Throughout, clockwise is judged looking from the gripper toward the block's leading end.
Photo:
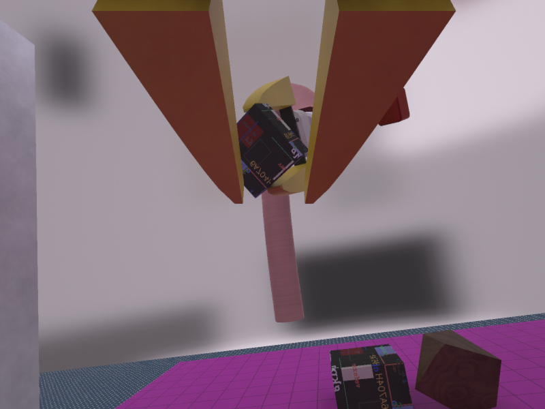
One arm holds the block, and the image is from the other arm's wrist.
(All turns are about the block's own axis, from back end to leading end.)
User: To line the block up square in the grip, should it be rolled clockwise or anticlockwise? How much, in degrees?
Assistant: 27° anticlockwise
